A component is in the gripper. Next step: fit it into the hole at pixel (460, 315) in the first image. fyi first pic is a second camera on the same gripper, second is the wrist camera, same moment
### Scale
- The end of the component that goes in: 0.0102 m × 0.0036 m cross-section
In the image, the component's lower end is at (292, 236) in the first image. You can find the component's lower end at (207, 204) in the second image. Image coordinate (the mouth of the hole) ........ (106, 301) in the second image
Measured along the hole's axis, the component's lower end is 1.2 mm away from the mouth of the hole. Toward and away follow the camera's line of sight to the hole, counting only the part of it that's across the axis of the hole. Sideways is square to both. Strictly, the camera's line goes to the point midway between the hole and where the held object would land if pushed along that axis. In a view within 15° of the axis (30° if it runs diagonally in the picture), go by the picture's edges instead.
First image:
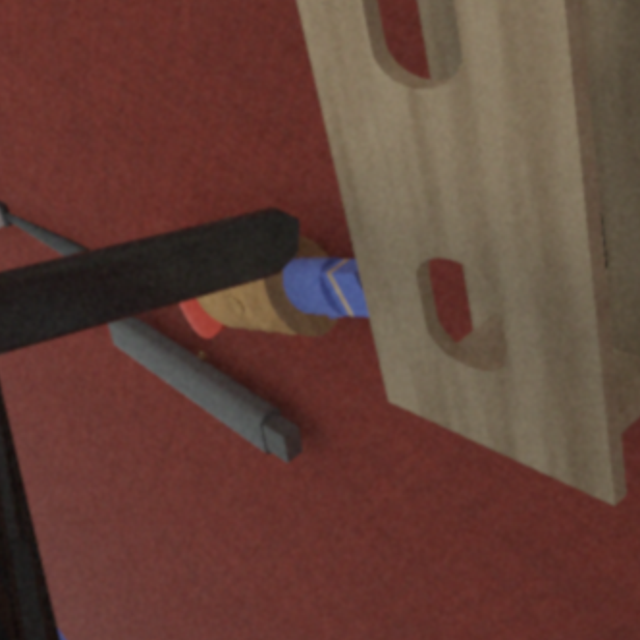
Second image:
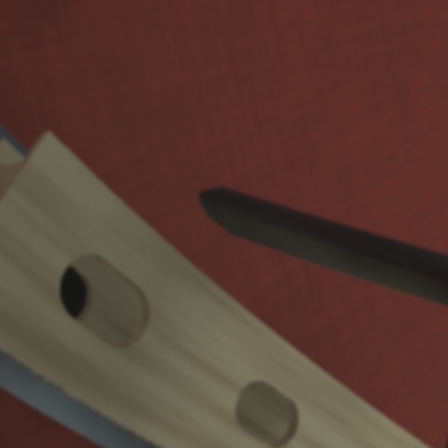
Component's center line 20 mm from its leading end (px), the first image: (185, 264)
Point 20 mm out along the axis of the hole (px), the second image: (183, 323)
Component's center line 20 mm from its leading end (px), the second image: (315, 240)
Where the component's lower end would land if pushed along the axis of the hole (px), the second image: (203, 204)
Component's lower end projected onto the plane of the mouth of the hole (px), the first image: (298, 232)

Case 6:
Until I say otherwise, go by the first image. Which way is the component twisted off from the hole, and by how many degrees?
Clockwise, 2°

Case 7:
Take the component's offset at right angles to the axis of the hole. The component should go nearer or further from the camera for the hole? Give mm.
Nearer, 10.8 mm.

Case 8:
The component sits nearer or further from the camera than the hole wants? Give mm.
Further, 10.8 mm.

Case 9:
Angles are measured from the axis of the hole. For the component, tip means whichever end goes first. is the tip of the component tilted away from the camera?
yes

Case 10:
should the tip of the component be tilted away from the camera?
no

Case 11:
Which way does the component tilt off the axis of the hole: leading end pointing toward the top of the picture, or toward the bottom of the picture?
Down
